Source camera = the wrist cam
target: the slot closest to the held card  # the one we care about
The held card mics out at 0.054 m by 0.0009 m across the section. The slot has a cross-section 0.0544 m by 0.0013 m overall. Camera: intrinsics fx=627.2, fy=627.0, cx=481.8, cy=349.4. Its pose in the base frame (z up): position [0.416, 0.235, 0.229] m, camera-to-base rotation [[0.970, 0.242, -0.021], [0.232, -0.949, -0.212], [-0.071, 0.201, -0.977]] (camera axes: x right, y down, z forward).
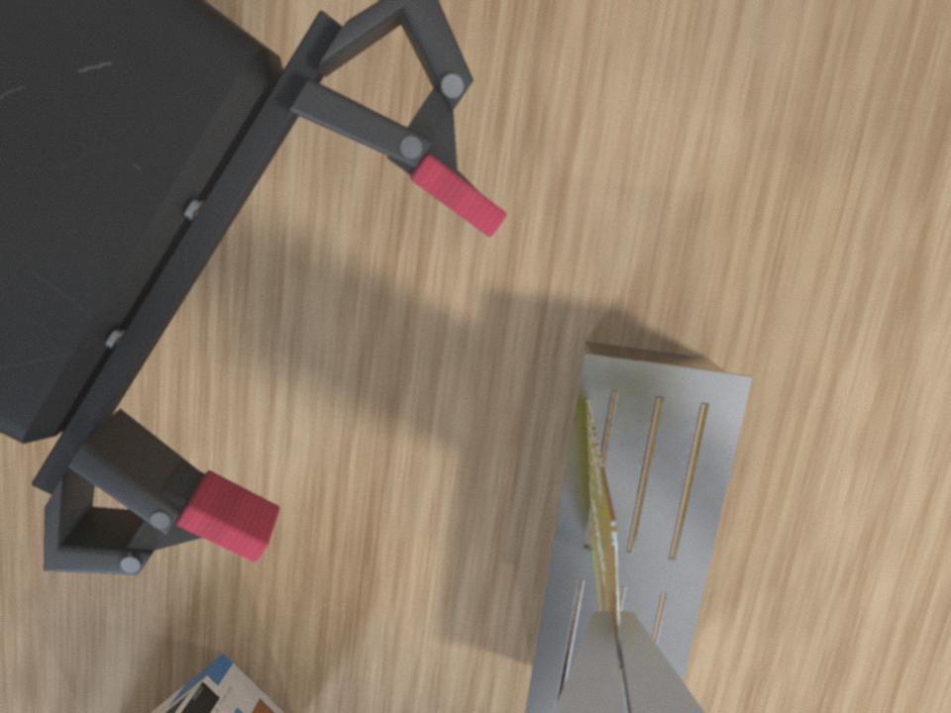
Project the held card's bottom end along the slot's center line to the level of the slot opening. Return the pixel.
(590, 478)
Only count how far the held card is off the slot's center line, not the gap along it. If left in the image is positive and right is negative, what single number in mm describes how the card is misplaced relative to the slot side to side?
+3.8 mm
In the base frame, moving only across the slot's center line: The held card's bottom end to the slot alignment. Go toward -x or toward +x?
+x
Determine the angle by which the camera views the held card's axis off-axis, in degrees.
22
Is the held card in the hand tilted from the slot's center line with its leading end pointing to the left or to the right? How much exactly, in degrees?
2° right
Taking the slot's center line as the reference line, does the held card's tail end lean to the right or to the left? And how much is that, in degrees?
2° left
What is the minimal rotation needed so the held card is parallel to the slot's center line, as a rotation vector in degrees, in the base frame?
[0, 2, 0]
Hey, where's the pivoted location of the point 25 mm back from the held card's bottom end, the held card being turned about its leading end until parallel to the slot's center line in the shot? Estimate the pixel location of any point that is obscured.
(599, 514)
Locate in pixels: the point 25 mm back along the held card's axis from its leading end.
(596, 513)
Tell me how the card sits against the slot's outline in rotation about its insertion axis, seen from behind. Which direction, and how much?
Counterclockwise, 11 degrees
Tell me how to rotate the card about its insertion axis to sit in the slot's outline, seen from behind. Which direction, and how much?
Clockwise, 11 degrees
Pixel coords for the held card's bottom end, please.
(590, 479)
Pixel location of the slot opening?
(600, 471)
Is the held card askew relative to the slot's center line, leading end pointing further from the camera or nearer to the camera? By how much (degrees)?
1° further
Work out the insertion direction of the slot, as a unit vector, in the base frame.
[0.00, 0.00, -1.00]
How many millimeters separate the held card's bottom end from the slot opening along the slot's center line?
0.6 mm
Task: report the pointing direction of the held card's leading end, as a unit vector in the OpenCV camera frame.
[0.11, -0.19, 0.98]
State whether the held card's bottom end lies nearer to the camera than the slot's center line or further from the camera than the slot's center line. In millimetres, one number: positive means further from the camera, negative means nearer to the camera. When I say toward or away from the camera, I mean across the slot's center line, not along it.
1.5
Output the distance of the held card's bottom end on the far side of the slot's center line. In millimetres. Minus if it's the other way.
1.5
